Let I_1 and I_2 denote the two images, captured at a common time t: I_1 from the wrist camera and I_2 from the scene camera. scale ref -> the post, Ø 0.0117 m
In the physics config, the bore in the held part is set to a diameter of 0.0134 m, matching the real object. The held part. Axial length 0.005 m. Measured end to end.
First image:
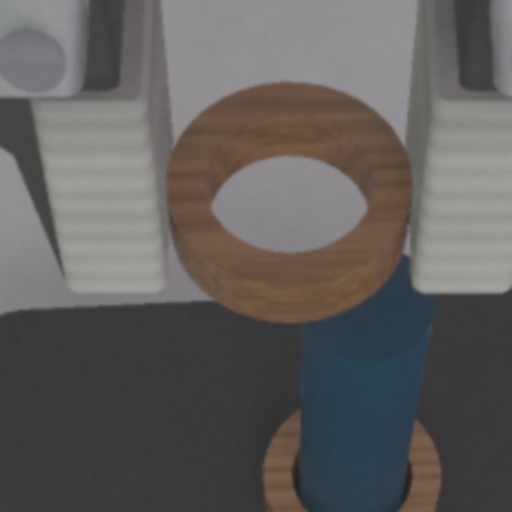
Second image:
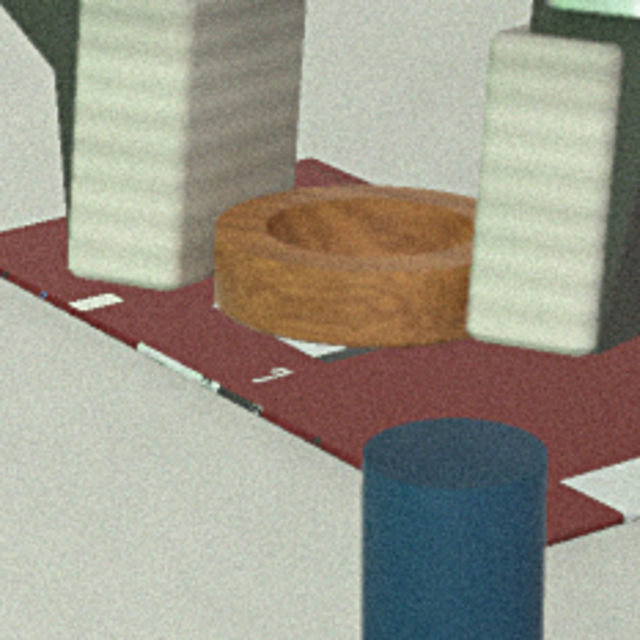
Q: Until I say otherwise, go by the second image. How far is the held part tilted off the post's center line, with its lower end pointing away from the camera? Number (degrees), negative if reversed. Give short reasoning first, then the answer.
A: If it were straight, the held part would be seen about 69° from end-on
It's seen about 73° from end-on
Its top leans 73 - 69 = 4° further from the camera, so its lower end points nearer to the camera
=> -4
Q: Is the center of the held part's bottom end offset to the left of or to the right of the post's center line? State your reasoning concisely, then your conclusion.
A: Lower end at [368, 301], post at [454, 452]
Gap along the axis ≈ 8.4 mm
Pushed straight on, it lands at [368, 424]
Its miss has a component of 86.7 px to the left
Scale that way ≈ 15.74 px/mm
Offset = 86.7 / 15.74 = 5.5 mm
=> Left
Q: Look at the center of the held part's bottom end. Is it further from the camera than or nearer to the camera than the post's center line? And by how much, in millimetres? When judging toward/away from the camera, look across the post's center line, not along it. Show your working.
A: The second image: lower end at [368, 301], post at [454, 452]
The first image: lower end at [289, 222], post at [368, 301]
Let g be the gap along the axis, d the offset away from the second image's camera, and s the offset to the right in the second image
s ≈ -5.5 mm
In the second image it looks 9.6 mm out along the axis: 0.92 g + 0.39 d = 9.6
In the first image it looks 5.6 mm out along the axis: 0.53 g + 0.73 d + 0.42 s = 5.6
Solving: g = 8.4 mm, d = 4.7 mm
=> 4.7 mm further
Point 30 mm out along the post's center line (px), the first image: [391, 54]
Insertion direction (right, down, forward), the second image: [0.04, 0.90, 0.44]
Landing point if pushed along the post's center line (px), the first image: [289, 281]
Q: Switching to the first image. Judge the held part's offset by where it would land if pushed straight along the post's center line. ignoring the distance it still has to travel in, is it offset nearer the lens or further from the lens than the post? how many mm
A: further from the lens, 1.7 mm
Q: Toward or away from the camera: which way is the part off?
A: Away from the camera
